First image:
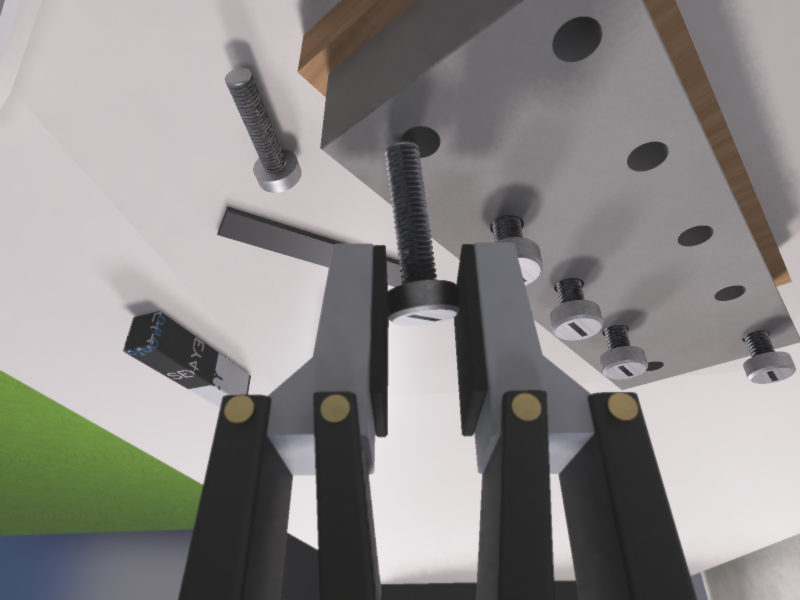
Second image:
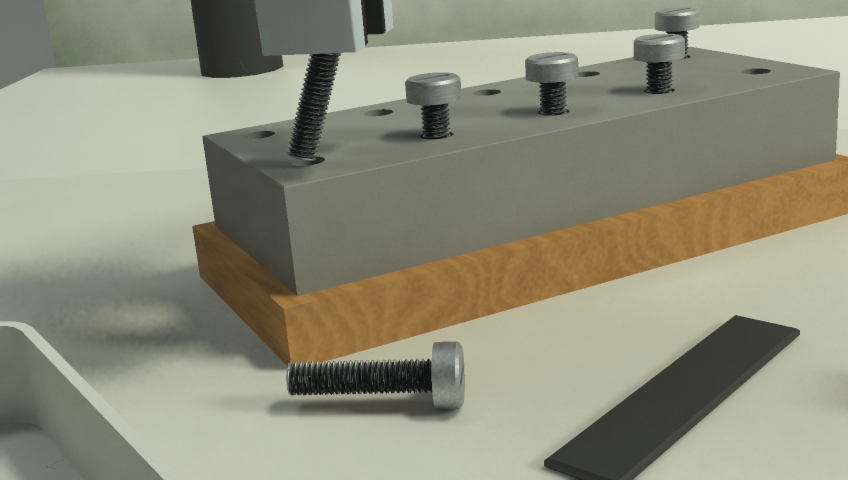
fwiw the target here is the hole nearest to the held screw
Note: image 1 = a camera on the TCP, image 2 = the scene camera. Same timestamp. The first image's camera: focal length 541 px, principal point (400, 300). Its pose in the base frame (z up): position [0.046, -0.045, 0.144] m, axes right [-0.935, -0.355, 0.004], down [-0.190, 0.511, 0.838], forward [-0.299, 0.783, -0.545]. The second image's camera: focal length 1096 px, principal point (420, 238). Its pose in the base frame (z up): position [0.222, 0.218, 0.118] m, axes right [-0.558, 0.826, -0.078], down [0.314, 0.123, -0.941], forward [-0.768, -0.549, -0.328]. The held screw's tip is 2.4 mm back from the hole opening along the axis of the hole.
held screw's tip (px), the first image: (401, 149)
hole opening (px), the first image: (420, 142)
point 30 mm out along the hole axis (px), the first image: (423, 243)
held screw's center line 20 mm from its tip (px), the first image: (412, 230)
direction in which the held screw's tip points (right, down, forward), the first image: [-0.12, -0.96, 0.25]
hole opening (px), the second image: (307, 161)
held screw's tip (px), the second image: (301, 156)
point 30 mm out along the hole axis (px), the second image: (294, 47)
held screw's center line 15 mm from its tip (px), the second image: (314, 100)
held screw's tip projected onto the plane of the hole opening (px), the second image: (302, 165)
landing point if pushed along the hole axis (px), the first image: (401, 142)
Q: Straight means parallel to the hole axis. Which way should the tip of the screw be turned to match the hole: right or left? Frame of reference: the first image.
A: Right
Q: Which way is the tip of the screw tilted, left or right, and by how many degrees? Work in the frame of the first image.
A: Left, 6 degrees
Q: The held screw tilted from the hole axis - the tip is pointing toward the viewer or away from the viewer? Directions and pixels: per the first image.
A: toward
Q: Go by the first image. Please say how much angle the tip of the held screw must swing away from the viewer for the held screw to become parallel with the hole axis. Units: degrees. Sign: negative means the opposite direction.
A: 18
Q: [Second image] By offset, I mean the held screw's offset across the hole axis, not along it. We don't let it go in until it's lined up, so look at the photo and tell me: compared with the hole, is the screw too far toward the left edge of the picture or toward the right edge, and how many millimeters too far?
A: Toward the left edge, 2 mm
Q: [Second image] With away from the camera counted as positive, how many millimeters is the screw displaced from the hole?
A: -4 mm
